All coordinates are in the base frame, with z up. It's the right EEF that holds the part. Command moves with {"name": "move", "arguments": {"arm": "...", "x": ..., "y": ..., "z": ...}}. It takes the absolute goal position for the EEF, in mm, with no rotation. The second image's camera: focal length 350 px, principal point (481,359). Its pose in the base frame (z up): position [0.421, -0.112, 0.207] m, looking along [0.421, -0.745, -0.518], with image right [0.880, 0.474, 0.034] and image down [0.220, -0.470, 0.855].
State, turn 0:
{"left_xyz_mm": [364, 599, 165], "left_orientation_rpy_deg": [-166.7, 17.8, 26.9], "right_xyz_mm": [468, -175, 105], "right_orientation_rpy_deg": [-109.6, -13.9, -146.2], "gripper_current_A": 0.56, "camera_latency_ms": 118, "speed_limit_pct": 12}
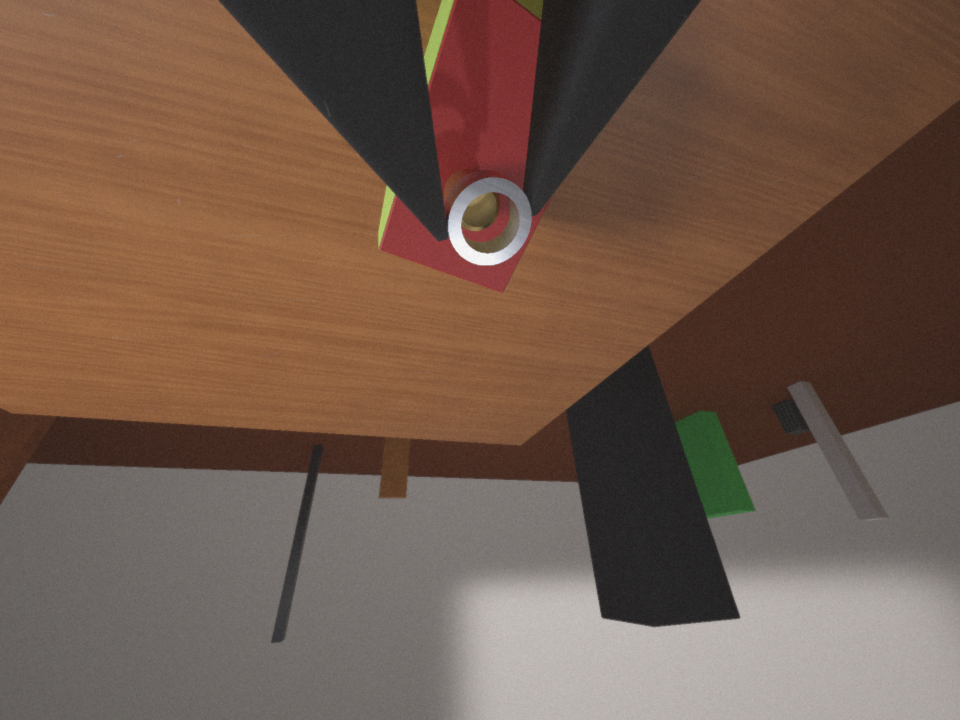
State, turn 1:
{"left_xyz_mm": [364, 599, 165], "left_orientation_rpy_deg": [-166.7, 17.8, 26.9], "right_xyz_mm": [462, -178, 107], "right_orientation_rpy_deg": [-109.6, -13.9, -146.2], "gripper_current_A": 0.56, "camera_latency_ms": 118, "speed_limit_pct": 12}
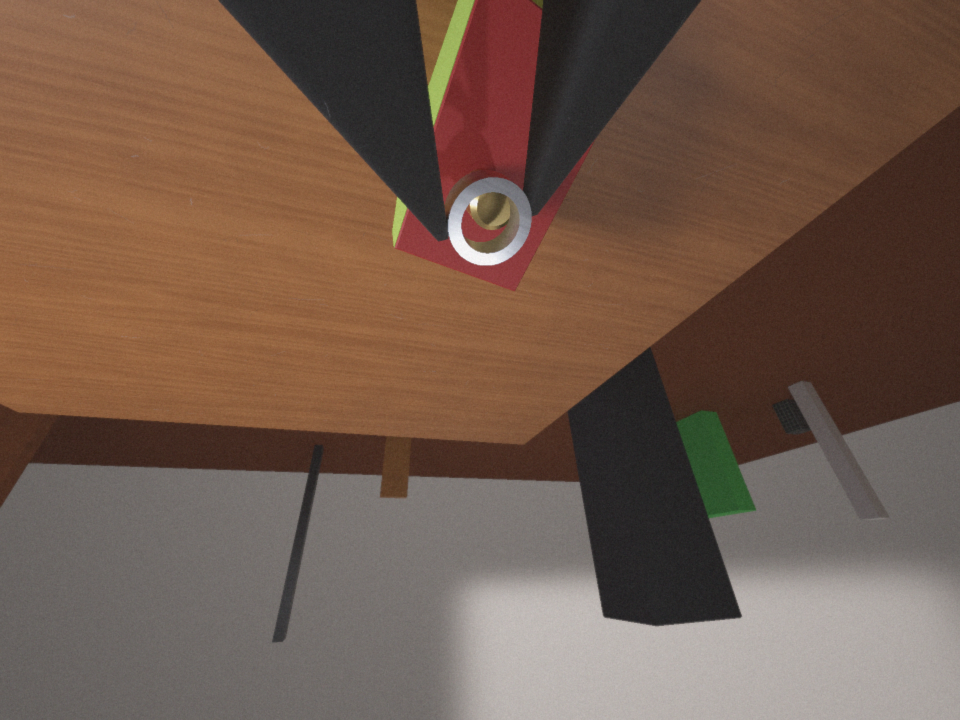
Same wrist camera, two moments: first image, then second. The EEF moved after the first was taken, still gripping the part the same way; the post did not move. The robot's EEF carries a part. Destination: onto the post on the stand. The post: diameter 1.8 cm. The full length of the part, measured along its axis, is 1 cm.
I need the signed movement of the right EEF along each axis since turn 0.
[-6, -3, 2]
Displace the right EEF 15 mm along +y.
{"name": "move", "arguments": {"arm": "right", "x": 462, "y": -163, "z": 107}}
